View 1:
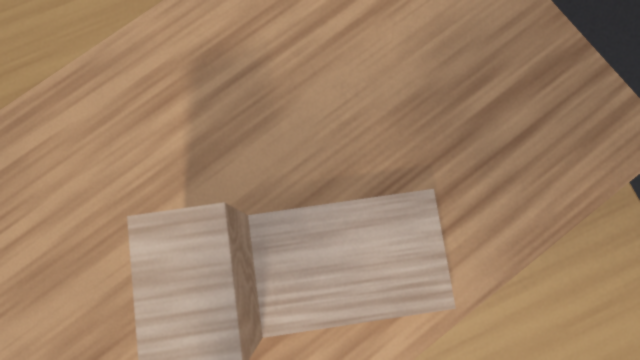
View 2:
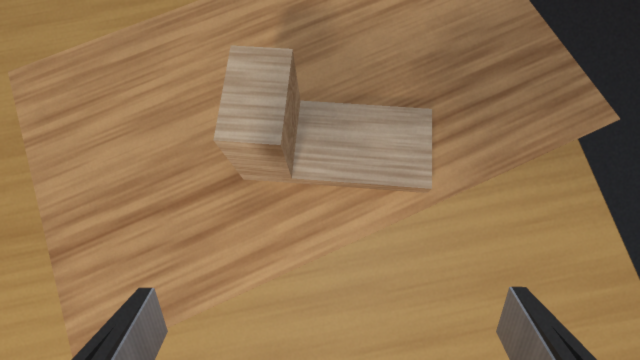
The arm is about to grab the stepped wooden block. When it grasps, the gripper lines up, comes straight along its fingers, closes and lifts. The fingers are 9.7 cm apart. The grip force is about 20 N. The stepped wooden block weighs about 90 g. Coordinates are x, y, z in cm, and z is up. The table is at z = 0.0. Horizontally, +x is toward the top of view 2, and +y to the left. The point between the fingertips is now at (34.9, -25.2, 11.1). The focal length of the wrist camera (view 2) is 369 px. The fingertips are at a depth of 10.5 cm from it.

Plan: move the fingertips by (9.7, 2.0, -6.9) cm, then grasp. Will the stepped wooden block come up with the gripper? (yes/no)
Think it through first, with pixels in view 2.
Open fingertips: (202, 115) and (381, 112)
Their height above the table: 4.2 cm
Way in: clear.
The fingers overlap it by 3.3 cm from their tips.
Width at the pads: 3.1 cm
Once gripped, the pads press on it head-on.
Weight: about 90 g
Center of mass: (296, 129)
The pads can hold that.
Answer: yes
